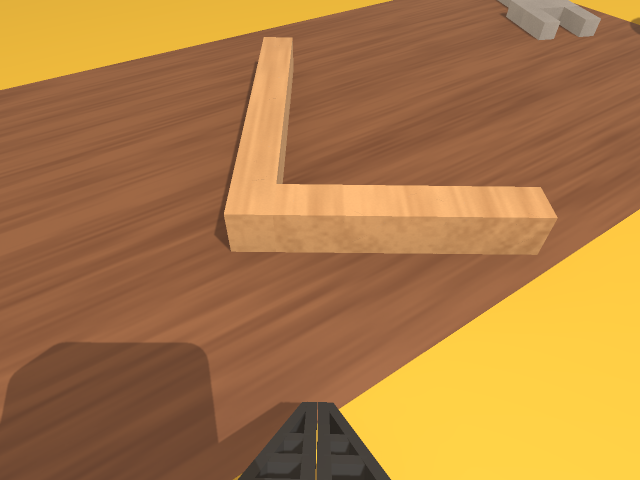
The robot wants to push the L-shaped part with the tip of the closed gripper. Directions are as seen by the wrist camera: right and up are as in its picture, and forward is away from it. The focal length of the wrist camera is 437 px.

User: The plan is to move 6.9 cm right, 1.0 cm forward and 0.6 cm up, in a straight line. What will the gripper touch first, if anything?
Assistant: Nothing

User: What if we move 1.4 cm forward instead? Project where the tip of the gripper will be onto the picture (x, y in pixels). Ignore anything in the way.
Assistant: (317, 394)

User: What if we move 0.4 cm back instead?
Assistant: (317, 419)

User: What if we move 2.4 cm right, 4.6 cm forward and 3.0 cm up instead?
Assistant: (382, 282)

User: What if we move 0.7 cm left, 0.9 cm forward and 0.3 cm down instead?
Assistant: (293, 412)

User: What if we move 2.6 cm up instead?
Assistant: (317, 314)
